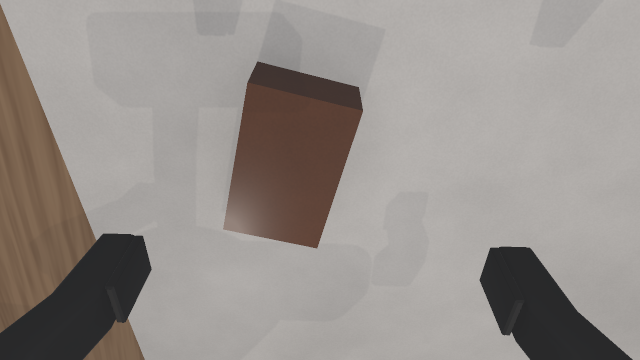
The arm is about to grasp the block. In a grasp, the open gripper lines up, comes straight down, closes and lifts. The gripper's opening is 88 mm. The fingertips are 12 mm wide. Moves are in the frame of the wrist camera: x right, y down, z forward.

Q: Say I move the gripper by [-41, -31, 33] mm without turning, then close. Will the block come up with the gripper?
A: No.
